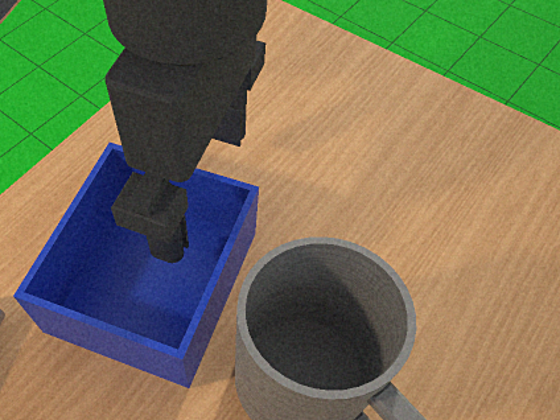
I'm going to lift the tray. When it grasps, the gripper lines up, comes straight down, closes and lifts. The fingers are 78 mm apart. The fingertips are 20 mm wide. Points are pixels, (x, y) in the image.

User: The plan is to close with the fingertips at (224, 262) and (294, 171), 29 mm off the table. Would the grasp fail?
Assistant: Yes
